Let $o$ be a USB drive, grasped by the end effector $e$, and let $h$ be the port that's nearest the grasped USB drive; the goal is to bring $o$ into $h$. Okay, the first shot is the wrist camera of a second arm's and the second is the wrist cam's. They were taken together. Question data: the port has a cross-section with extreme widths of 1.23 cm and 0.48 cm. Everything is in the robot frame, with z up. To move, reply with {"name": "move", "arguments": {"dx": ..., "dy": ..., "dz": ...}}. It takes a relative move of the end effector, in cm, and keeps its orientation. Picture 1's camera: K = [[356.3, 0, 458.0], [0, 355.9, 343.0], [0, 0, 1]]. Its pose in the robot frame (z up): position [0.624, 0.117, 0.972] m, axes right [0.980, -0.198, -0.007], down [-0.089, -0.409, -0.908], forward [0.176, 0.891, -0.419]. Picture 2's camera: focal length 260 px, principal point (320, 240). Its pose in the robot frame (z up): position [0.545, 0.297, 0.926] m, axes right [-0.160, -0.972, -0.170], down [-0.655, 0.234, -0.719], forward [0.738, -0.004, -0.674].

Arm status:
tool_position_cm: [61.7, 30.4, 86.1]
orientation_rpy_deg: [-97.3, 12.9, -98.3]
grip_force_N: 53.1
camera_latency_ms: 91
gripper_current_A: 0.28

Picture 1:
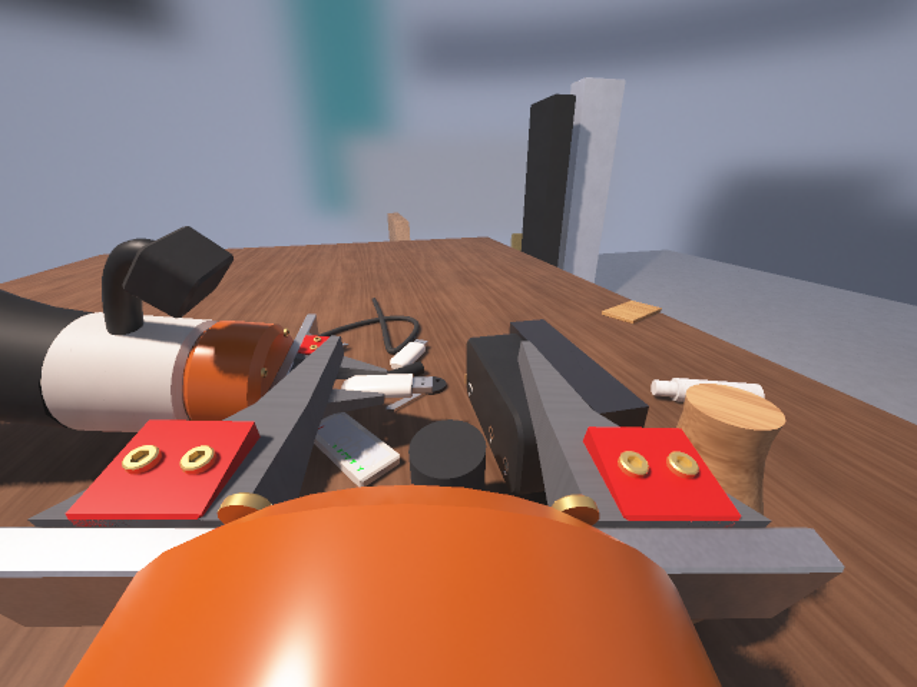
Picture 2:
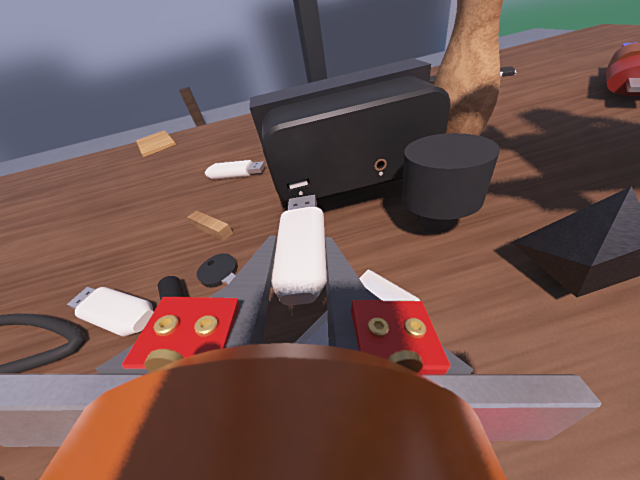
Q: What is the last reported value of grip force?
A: 53.1 N

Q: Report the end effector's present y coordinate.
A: 30.4

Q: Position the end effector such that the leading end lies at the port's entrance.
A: {"name": "move", "arguments": {"dx": 2.3, "dy": 0.1, "dz": -0.5}}
